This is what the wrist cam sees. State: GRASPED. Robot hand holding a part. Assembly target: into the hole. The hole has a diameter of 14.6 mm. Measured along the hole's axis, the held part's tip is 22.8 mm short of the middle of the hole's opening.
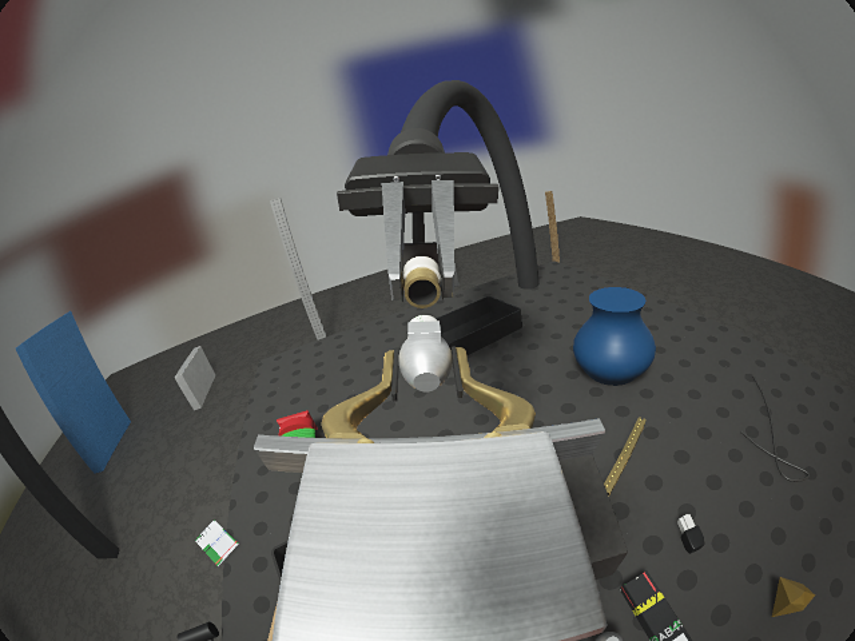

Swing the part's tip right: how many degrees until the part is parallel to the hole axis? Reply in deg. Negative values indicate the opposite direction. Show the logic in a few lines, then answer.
Tip at (424, 327)
30 mm back along its center line: (426, 372)
If it were straight, that would be at (426, 372)
The difference has a component of 0.0 px right
At about 2.67 px/mm, that's 0.0 / 2.67 = 0.0 mm
Its back end leans asin(0.0 / 30) = 0° that way
Answer: 0
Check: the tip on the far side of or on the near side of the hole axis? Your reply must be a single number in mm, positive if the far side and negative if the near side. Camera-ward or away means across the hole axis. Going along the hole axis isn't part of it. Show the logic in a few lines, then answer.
Tip at (424, 327), hole at (422, 292)
Gap along the axis ≈ 22.8 mm
Pushed straight in, it lands at (422, 302)
Its miss has a component of 10.2 px to the far side
Scale that way ≈ 1.74 px/mm
Offset = 10.2 / 1.74 = 5.9 mm
Answer: 5.9
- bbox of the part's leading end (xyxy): [408, 315, 439, 340]
